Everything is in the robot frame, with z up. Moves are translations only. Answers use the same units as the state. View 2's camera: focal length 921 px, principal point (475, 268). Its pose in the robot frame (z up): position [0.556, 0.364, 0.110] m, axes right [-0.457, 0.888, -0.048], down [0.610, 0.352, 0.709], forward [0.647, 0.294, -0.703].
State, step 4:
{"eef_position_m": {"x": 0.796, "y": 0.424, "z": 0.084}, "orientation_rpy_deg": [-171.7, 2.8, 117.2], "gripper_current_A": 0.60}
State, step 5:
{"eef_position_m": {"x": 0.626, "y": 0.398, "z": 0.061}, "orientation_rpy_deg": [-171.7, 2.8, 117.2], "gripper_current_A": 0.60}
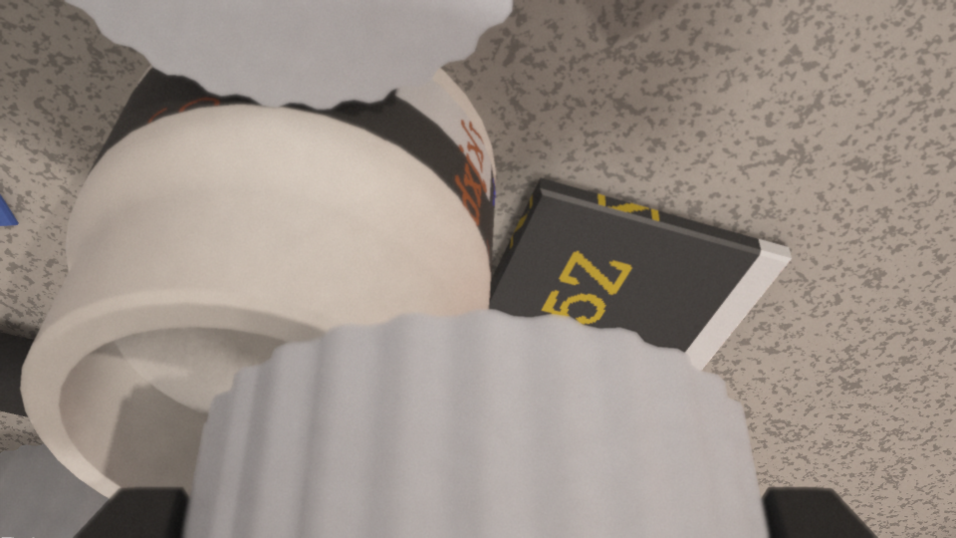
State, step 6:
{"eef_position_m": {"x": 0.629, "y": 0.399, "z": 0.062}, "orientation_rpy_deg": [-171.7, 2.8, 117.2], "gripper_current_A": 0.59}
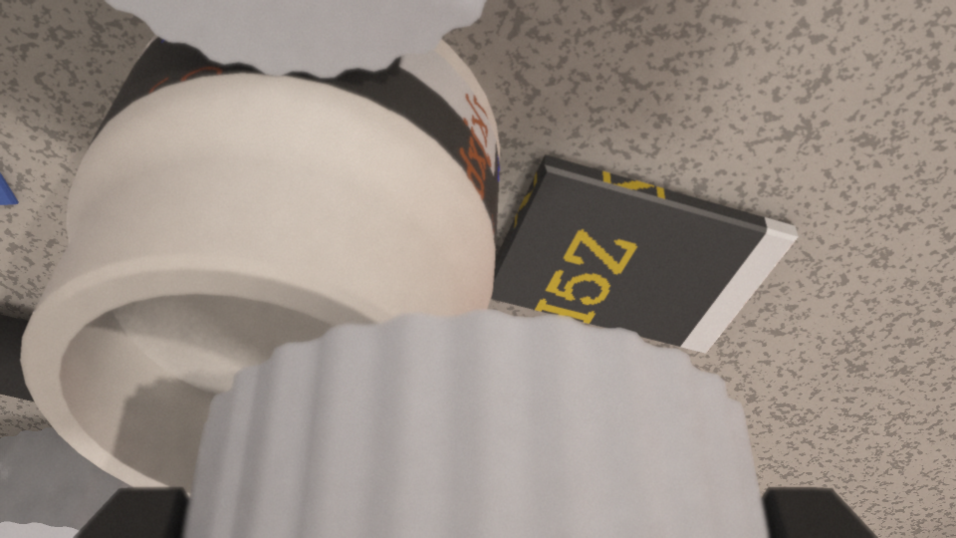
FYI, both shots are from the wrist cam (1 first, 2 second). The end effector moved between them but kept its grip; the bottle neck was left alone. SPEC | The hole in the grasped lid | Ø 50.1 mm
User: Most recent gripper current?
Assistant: 0.59 A
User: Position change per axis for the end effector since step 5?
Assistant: {"x": 0.003, "y": 0.001, "z": 0.001}
